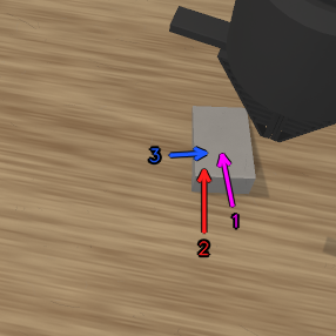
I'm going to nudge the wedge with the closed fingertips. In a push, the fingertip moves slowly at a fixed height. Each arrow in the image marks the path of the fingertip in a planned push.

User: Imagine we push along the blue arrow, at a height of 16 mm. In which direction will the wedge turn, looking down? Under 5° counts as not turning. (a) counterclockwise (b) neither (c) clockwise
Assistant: b
